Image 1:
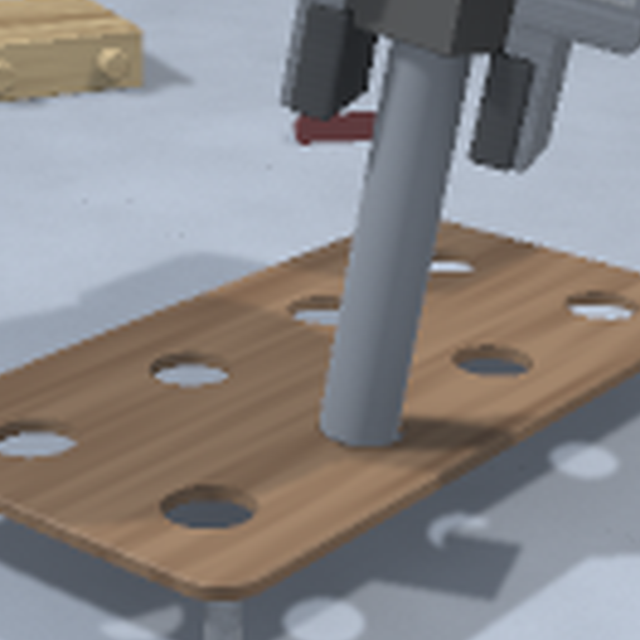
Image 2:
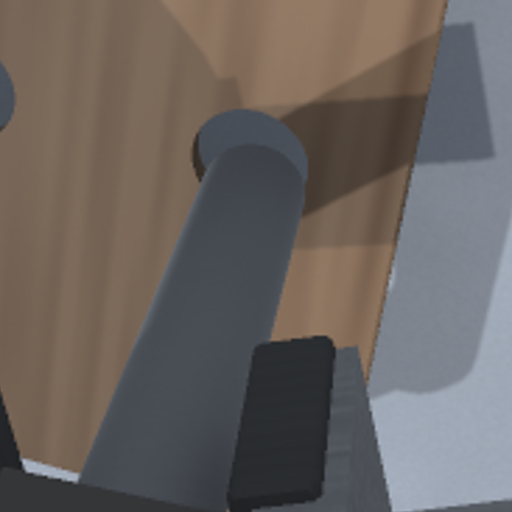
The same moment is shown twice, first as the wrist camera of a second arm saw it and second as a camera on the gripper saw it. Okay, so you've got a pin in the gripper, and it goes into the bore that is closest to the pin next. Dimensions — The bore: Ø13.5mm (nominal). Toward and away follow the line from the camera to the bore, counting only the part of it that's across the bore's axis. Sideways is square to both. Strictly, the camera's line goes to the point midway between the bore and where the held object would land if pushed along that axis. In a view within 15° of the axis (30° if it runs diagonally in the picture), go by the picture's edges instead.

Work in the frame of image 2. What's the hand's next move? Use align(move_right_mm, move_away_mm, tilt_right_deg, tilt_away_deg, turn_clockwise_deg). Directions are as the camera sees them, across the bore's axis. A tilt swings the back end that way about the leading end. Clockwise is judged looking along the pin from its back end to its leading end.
align(-1.9, -2.6, -4, 7, 0)
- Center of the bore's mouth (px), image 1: x=363, y=427
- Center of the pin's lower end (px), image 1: x=357, y=429
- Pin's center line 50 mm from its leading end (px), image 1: x=421, y=103
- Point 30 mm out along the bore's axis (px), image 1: x=369, y=236
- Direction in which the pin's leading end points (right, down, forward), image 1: [-0.19, 0.90, 0.40]
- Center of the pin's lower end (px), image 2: x=253, y=191
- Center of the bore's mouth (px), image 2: x=249, y=162
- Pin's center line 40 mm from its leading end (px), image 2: x=178, y=420
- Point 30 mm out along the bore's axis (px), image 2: x=159, y=335
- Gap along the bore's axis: 1.0 mm
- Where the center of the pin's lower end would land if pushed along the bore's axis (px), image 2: x=255, y=187
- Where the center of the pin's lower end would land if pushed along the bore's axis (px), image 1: x=357, y=435
